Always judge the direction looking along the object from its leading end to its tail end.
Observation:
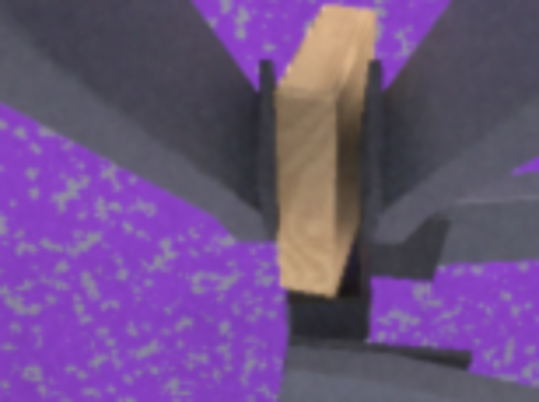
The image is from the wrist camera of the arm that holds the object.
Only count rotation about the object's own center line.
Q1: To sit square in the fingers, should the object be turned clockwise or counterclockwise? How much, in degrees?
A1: clockwise, 14.1 degrees

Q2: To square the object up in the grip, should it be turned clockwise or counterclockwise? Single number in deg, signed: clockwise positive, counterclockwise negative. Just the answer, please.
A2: 14.1
